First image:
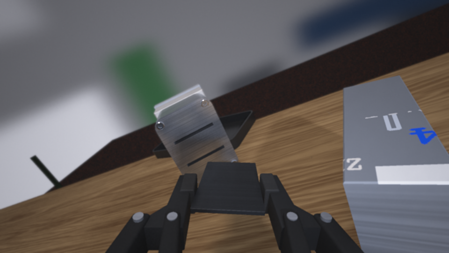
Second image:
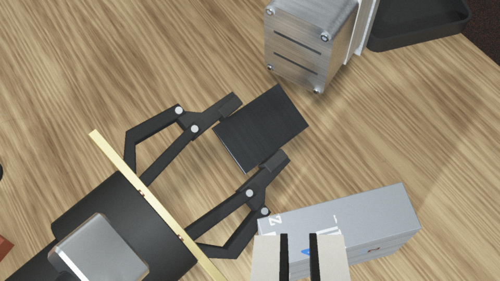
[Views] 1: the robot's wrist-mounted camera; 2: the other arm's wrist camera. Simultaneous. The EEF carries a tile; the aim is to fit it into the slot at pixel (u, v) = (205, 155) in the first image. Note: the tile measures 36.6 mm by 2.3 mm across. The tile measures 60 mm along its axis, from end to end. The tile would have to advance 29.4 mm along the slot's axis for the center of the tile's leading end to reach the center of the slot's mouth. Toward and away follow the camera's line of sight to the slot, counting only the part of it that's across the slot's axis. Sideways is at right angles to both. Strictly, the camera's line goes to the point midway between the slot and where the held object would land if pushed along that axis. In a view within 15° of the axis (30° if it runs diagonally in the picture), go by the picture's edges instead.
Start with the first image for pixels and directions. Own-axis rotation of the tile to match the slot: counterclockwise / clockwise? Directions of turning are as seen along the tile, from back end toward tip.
Counterclockwise
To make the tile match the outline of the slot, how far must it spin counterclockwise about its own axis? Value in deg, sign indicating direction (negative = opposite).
24.4
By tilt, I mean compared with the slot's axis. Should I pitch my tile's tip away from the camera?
No.
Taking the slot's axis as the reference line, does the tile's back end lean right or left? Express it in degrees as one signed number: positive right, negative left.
-14.7
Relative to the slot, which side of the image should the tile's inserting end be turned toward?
Left
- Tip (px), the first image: [231, 163]
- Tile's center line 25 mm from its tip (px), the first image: [229, 178]
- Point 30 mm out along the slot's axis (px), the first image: [211, 171]
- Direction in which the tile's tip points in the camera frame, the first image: [0.09, -0.22, 0.97]
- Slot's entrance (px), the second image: [295, 63]
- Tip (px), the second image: [293, 104]
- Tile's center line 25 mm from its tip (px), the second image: [267, 123]
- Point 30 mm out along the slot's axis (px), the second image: [273, 93]
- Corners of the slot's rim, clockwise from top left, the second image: [273, 51], [317, 73], [317, 75], [273, 53]
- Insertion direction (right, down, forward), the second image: [0.55, -0.76, 0.35]
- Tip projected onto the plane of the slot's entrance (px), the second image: [314, 74]
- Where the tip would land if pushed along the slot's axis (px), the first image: [222, 149]
